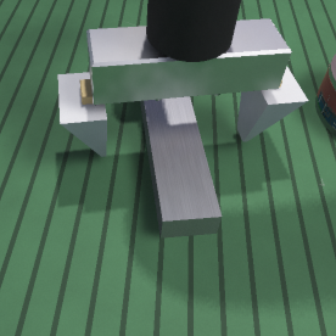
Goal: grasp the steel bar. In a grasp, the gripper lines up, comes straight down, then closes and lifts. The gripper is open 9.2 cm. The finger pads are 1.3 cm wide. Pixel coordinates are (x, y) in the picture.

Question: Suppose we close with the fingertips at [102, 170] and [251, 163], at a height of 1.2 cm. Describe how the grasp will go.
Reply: It's held firmly, and lifts cleanly.
